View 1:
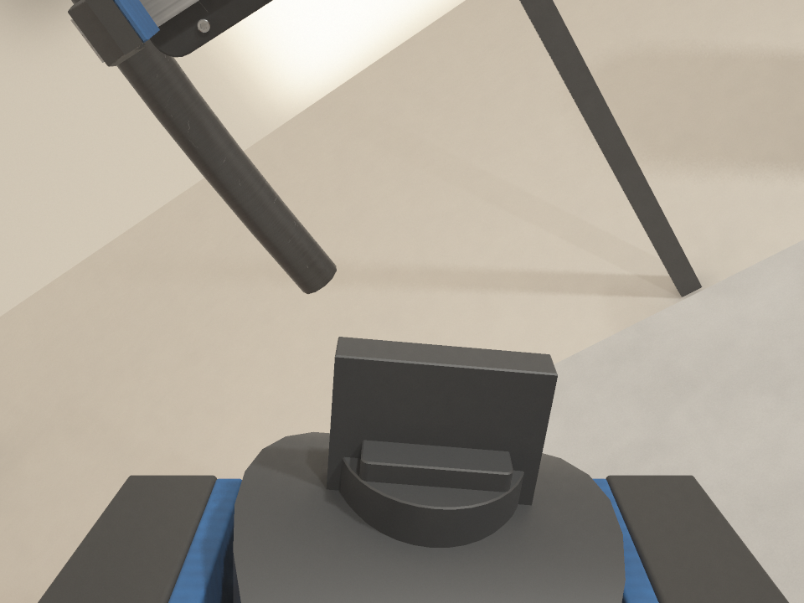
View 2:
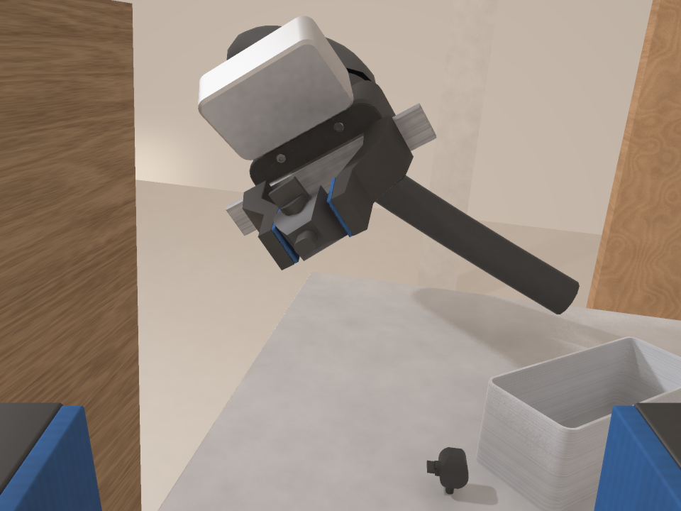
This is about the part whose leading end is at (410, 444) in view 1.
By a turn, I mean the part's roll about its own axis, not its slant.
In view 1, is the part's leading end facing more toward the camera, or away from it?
Away

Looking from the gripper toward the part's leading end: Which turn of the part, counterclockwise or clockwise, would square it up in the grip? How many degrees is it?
Counterclockwise, 5°

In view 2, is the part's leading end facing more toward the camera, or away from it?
Toward
